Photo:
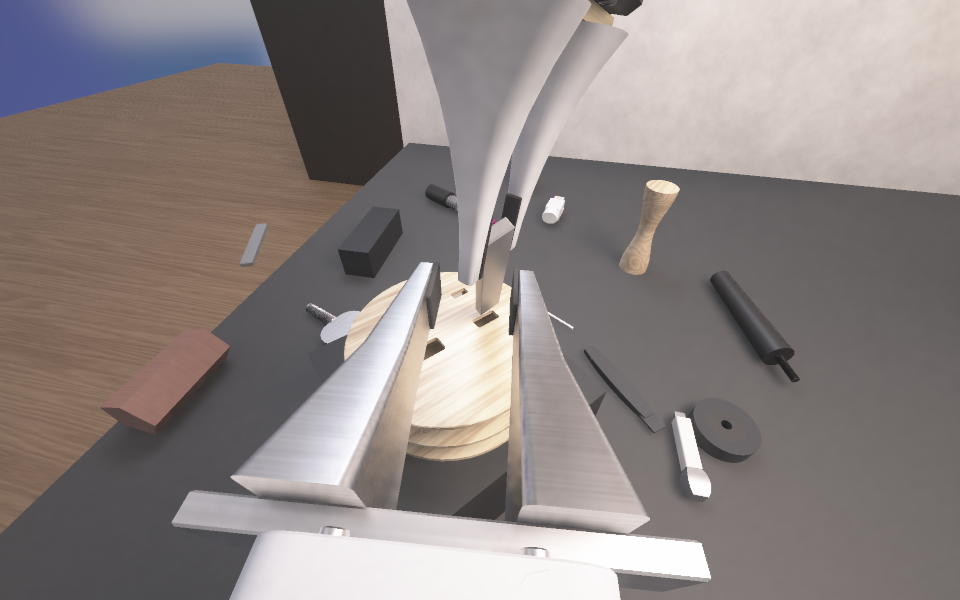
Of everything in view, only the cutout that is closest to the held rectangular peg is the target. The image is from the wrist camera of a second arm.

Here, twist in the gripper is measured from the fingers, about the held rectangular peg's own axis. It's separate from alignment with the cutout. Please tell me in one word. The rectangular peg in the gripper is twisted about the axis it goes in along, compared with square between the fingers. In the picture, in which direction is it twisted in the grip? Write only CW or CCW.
CW

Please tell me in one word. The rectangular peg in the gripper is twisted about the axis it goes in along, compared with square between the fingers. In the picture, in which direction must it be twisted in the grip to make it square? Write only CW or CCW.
CCW

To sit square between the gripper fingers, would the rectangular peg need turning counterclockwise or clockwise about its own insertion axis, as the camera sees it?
Counterclockwise

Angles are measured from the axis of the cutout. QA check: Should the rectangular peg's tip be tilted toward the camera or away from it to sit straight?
The tip should be tilted 29° toward the camera.

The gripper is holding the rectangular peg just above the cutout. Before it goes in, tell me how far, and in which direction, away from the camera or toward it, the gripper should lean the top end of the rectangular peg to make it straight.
29 degrees, away from the camera

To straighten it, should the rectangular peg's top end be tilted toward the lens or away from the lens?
Away from the lens, 29 degrees.

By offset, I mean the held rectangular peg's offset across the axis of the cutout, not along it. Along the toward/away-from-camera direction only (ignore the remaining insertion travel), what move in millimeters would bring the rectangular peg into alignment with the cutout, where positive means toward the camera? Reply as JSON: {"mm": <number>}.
{"mm": 4.8}

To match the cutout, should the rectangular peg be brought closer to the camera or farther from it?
Closer

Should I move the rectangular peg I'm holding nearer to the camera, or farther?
I should move it nearer.
